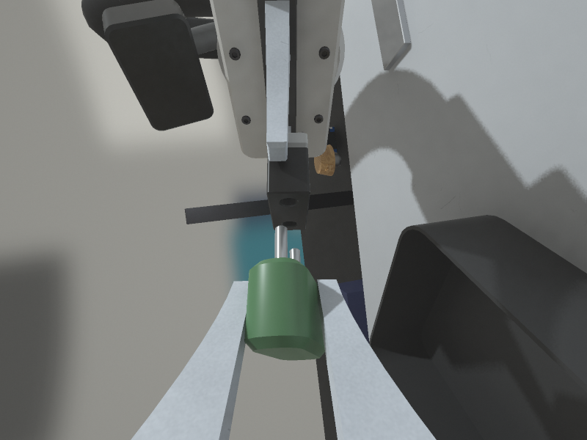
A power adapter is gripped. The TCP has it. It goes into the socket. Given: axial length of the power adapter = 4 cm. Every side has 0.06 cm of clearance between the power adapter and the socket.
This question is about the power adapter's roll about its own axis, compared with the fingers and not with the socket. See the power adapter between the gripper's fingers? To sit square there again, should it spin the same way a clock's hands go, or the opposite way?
It should spin the same way as a clock's hands, by 15°.

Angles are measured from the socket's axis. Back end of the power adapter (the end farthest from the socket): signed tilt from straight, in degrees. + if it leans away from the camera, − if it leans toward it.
-10°

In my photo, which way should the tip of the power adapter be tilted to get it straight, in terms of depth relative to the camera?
Toward the camera

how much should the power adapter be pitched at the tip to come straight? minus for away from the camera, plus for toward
+10°

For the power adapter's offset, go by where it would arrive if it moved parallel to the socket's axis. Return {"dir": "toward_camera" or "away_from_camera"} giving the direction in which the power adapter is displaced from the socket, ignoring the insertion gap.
{"dir": "away_from_camera"}

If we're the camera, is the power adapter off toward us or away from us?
away from us

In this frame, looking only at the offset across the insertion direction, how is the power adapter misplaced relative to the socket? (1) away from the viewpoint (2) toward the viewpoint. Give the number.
1

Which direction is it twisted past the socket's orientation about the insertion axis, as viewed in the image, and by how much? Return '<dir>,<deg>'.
counterclockwise,15
